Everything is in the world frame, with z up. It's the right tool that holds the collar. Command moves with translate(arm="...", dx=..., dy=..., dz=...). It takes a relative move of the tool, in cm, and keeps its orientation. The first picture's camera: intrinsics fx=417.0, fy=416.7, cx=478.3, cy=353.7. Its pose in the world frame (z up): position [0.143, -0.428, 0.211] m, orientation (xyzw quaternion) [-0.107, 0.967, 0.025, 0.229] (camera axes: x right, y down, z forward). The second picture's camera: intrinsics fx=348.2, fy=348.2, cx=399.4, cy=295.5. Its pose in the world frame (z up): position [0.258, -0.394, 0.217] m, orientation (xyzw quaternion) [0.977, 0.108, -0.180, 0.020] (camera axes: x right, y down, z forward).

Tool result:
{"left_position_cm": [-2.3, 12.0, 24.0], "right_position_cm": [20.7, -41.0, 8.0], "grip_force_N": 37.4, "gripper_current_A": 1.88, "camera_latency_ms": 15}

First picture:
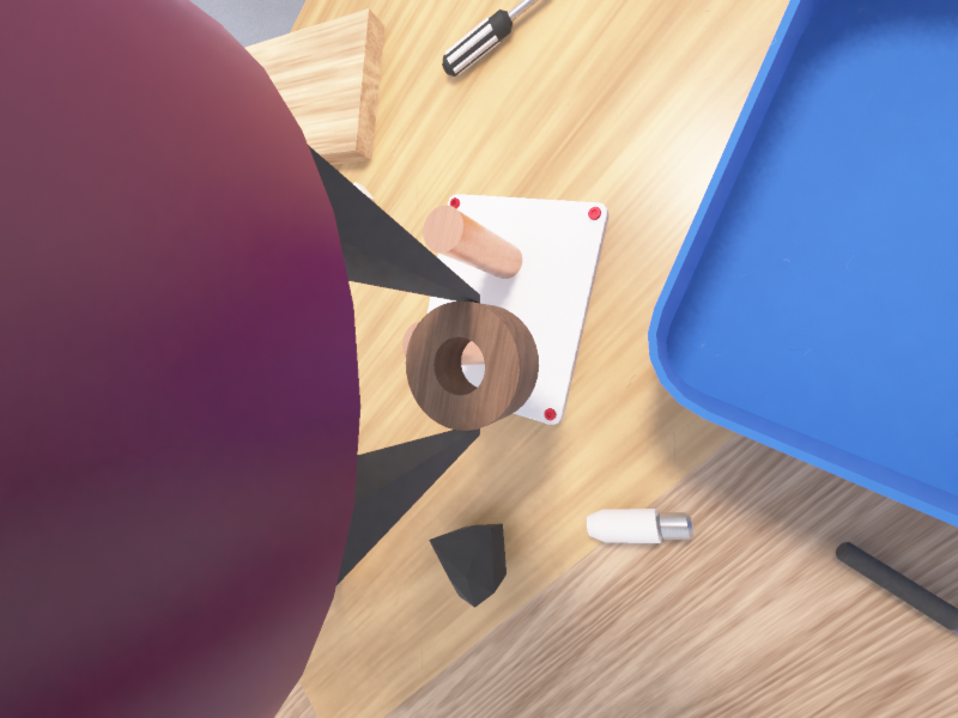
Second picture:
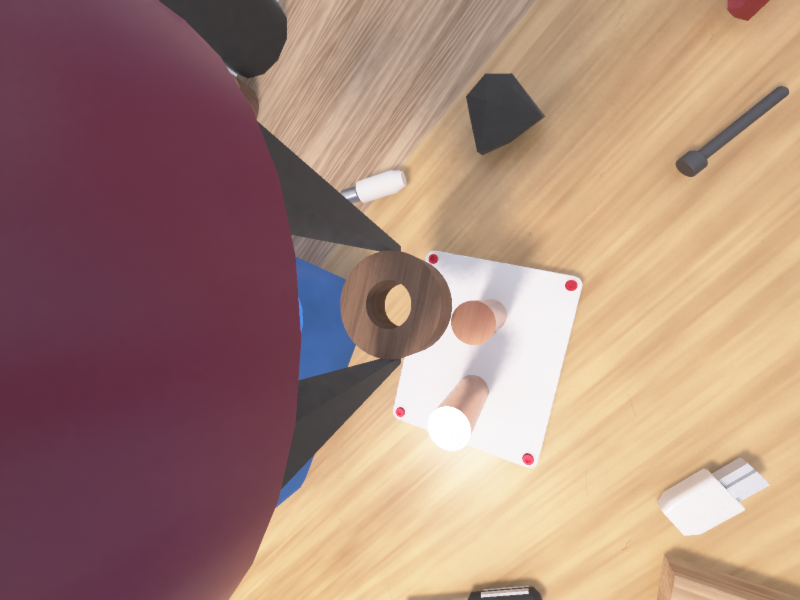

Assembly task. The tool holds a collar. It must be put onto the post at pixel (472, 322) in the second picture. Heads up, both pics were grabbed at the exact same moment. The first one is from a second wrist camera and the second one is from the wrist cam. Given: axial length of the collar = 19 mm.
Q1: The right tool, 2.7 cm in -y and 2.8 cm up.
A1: translate(arm="right", dx=0.0, dy=-2.7, dz=2.8)
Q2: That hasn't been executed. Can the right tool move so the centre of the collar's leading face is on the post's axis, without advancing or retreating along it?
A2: translate(arm="right", dx=3.0, dy=0.0, dz=0.0)
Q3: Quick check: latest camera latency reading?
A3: 15 ms
